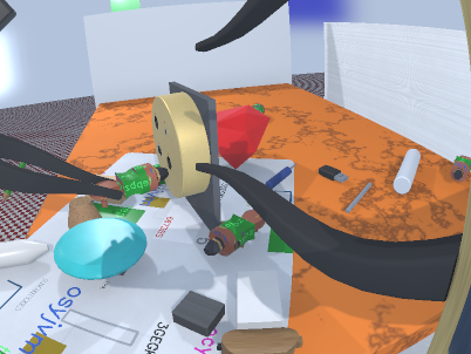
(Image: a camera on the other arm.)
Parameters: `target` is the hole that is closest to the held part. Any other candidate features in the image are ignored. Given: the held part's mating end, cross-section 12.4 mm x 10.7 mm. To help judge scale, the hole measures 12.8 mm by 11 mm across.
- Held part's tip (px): [167, 171]
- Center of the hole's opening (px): [169, 163]
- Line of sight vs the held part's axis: 71 degrees
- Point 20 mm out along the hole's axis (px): [146, 167]
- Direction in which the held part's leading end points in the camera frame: [0.89, -0.22, 0.39]
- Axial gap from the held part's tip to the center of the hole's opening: 3.7 mm
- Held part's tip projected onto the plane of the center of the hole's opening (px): [171, 170]
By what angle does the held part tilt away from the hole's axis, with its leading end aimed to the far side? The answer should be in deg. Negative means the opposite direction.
+7
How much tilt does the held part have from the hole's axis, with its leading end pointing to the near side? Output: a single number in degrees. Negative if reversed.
-7
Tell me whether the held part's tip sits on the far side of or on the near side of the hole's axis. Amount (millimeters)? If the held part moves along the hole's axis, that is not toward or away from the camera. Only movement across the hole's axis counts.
Unclear from this view: probably between 10.0 mm to the near side and 9.0 mm to the far side. I'd look again from closer, or from another side.
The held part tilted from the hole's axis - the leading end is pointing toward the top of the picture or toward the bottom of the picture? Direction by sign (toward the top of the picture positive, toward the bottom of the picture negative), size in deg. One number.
+4
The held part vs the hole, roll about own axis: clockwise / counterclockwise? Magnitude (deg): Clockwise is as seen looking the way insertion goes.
Can't tell exactly from this view: somewhere between 27 degrees clockwise and 11 degrees counterclockwise. A closer look or another angle would help.
